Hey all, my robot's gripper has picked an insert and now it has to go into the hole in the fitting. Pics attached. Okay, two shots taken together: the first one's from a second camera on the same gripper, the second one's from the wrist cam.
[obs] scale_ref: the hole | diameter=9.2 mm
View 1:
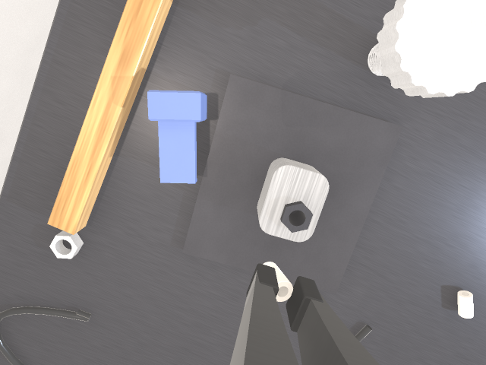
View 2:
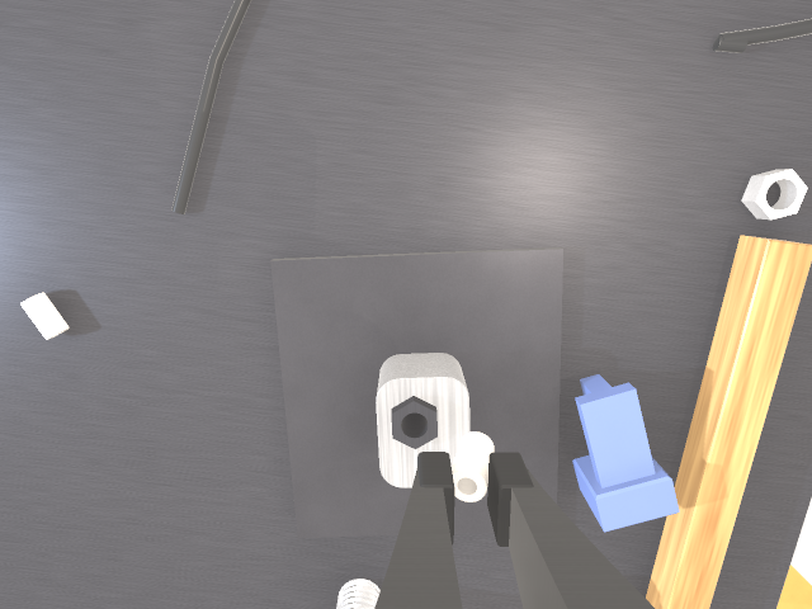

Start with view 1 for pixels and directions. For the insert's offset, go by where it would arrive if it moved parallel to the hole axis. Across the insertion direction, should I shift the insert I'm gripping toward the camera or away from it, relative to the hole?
I should shift it toward the camera.
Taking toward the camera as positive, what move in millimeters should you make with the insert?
3 mm
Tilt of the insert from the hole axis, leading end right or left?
Left
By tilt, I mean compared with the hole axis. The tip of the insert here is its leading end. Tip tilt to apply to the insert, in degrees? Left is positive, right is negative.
-14.9°
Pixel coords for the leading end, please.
(268, 271)
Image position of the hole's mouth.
(297, 218)
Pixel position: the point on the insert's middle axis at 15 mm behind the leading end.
(281, 289)
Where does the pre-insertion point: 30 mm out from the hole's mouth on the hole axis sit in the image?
(307, 240)
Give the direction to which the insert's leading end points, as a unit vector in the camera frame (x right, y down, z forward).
[-0.26, -0.21, 0.94]
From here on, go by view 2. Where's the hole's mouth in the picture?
(414, 425)
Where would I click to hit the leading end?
(476, 447)
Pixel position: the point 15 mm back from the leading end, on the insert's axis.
(467, 482)
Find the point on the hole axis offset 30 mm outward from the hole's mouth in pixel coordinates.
(416, 472)
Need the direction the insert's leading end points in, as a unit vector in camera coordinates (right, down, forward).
[0.26, -0.30, 0.92]
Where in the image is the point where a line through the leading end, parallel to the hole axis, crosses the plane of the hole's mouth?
(460, 385)
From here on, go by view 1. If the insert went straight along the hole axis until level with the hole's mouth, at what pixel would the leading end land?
(262, 233)
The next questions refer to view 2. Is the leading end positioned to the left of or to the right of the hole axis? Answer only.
Right
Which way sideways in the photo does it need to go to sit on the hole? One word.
left
